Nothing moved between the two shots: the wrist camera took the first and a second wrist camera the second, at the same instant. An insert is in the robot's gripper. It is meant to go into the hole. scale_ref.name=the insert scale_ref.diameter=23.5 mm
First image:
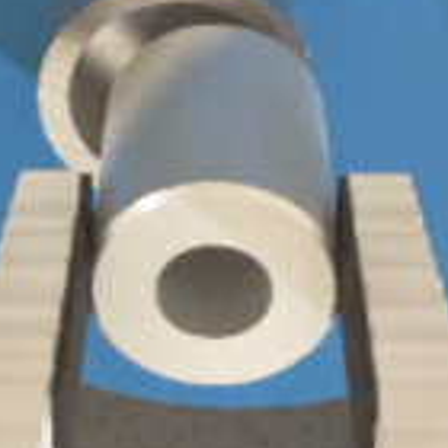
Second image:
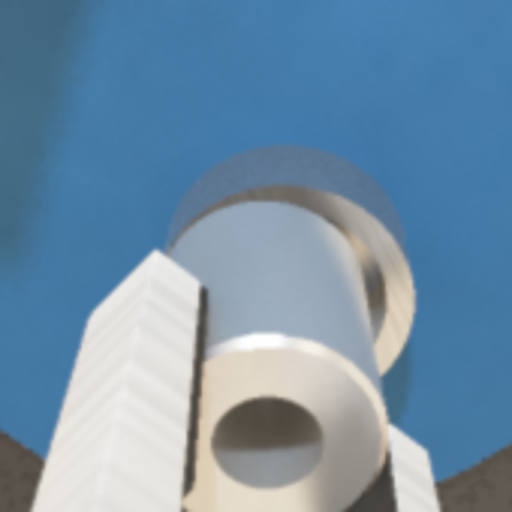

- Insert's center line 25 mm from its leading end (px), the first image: (214, 272)
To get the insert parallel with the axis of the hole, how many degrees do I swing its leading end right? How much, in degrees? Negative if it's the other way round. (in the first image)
-3
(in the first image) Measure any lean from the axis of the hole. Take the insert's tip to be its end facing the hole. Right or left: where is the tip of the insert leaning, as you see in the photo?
right
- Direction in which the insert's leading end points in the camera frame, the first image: [0.02, -0.42, 0.91]
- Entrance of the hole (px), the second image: (285, 302)
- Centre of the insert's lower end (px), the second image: (262, 291)
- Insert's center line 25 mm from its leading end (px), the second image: (266, 426)
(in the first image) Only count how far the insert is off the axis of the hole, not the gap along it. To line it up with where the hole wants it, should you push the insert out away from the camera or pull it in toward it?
Pull in
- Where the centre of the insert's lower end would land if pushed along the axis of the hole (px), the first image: (213, 101)
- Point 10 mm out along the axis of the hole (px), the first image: (179, 150)
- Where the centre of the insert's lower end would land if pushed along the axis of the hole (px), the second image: (262, 278)
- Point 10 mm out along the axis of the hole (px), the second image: (283, 347)
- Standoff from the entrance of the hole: 3 mm
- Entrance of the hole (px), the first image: (176, 97)
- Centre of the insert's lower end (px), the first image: (215, 117)
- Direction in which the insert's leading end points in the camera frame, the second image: [0.00, -0.37, 0.93]
